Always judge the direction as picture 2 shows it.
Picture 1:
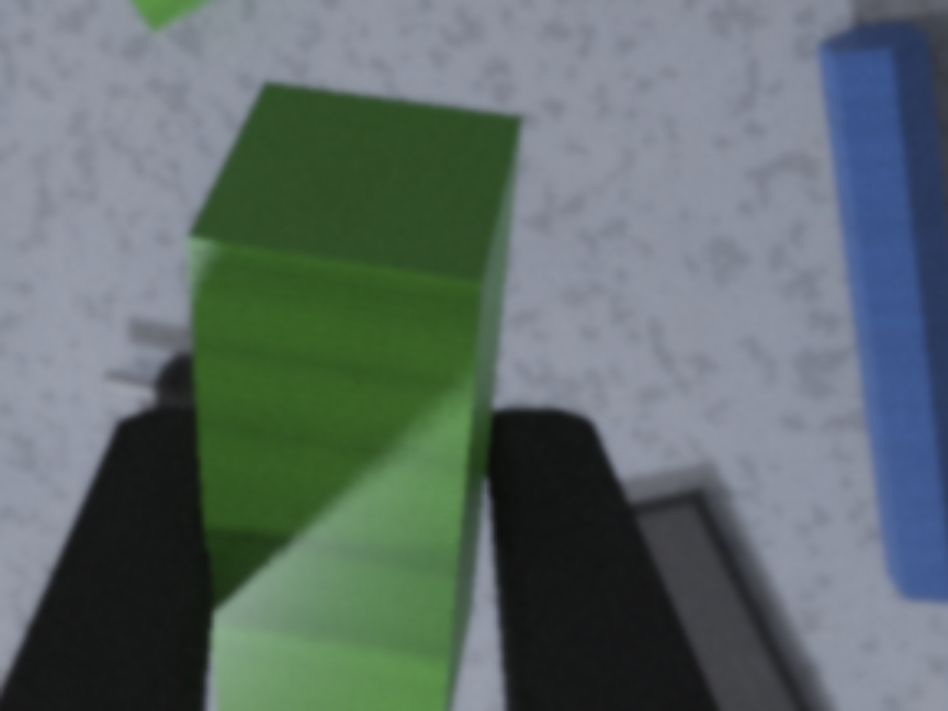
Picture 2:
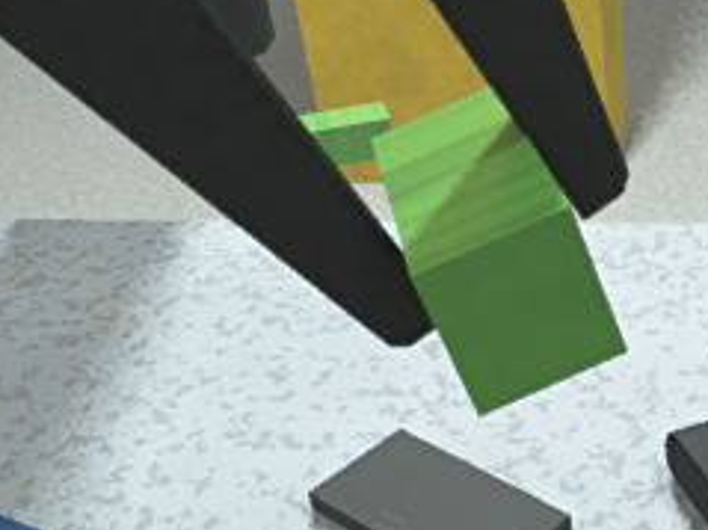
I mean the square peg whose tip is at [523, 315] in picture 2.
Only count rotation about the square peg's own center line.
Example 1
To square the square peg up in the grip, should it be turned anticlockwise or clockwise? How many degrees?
Anticlockwise, 12.4°
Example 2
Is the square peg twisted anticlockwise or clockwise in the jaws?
Clockwise
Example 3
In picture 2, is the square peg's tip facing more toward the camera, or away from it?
Toward
